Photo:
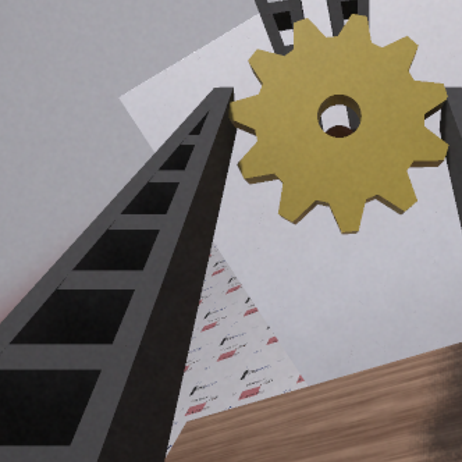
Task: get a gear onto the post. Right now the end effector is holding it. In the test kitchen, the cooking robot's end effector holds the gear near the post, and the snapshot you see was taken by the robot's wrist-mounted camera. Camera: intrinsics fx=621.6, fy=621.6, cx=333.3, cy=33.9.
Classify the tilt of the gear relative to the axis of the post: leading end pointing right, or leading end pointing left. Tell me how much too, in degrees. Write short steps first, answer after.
Leading end at [339, 125]
10 mm back along its center line: [339, 114]
If it were straight, that would be at [339, 123]
The difference has a component of 0.2 px left
At about 4.89 px/mm, that's 0.2 / 4.89 = 0.0 mm
Its rear end leans asin(0.0 / 10) = 0° that way
So: 0 deg
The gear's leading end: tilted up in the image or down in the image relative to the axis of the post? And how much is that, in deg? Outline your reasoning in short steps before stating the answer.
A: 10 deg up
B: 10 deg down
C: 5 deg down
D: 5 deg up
Leading end at [339, 125]
10 mm back along its center line: [339, 114]
If it were straight, that would be at [339, 123]
The difference has a component of 9.0 px up in the image
At about 4.93 px/mm, that's 9.0 / 4.93 = 1.8 mm
Its rear end leans asin(1.8 / 10) = 10° that way, so its leading end points down in the image
So: B
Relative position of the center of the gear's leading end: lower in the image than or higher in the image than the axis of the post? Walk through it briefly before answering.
Leading end at [339, 125], post at [339, 142]
Gap along the axis ≈ 4.3 mm
Pushed straight on, it lands at [339, 125]
Its miss has a component of 17.1 px up in the image
Scale that way ≈ 4.48 px/mm
Offset = 17.1 / 4.48 = 3.8 mm
So: higher
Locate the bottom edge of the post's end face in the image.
[339, 155]
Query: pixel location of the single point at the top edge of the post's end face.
[339, 130]
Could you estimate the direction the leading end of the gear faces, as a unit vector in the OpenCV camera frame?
[0.01, 0.35, 0.93]
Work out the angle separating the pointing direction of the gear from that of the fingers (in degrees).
46 deg
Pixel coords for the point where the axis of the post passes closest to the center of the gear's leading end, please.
[339, 142]
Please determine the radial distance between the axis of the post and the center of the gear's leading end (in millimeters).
3.8 mm
